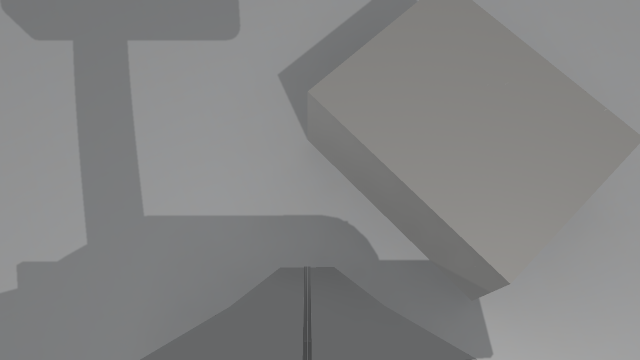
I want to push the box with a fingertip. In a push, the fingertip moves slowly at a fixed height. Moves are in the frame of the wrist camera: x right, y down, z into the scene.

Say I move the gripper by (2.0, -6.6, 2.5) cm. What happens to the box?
It slides, and turns clockwise by about 25° (seen from above).

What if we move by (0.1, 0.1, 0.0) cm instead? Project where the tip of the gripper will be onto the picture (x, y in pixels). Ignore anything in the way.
(309, 292)

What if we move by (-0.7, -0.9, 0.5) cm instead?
(281, 253)
